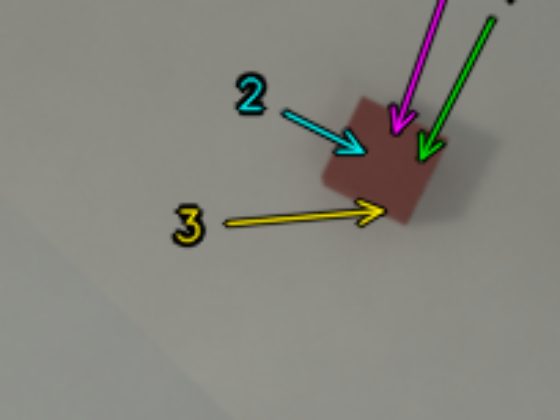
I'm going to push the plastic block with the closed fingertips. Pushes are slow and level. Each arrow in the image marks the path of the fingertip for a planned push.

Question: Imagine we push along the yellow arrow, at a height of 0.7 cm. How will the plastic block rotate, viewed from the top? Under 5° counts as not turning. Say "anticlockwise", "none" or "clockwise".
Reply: anticlockwise
